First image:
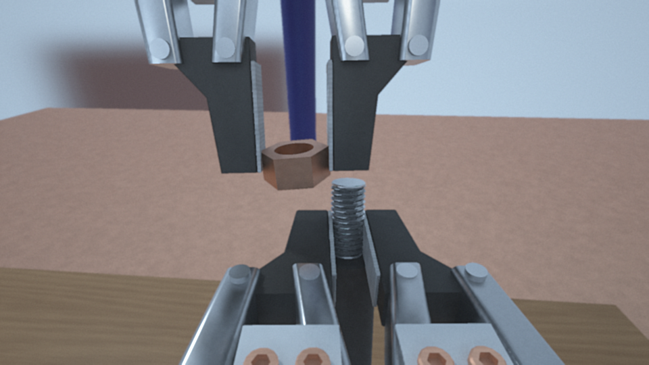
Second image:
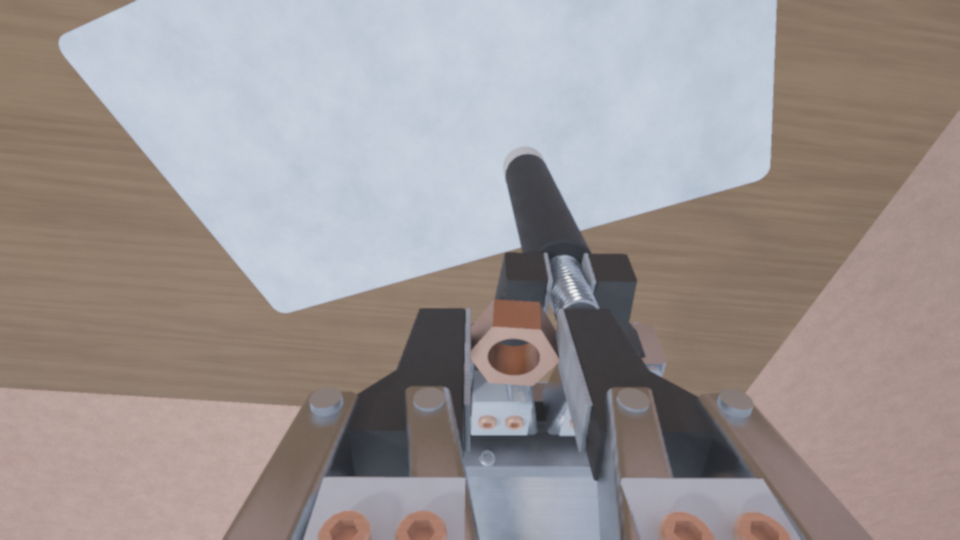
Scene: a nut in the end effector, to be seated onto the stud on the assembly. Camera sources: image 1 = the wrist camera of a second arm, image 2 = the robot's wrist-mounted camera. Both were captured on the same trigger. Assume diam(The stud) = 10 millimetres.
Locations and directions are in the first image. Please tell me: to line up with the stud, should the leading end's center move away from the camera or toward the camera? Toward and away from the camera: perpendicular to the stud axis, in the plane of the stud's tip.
Away
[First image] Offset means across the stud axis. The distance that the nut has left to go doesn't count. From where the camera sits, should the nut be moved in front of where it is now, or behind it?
behind
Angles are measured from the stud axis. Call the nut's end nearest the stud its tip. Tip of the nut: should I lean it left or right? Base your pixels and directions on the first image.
Left.
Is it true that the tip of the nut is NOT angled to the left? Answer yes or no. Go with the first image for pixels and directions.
yes
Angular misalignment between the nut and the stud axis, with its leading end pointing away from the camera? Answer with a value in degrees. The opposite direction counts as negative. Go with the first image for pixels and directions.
8
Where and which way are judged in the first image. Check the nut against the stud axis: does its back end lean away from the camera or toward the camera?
Toward
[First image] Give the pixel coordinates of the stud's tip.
(348, 181)
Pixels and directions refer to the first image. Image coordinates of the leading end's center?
(297, 178)
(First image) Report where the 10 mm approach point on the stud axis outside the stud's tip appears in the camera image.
(349, 146)
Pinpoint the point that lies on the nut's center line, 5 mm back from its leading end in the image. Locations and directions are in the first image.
(295, 160)
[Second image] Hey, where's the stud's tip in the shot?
(579, 319)
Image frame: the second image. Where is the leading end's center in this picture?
(513, 328)
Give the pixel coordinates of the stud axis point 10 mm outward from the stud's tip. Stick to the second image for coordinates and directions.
(589, 348)
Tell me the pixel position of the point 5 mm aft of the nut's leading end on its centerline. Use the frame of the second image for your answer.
(513, 345)
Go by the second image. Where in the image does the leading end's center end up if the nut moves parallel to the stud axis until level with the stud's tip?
(513, 324)
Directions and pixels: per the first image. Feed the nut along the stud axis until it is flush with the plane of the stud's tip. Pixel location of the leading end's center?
(297, 183)
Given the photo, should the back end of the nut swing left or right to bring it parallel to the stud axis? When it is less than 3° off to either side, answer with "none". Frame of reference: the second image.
Right
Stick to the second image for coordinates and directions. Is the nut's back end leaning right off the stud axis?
No
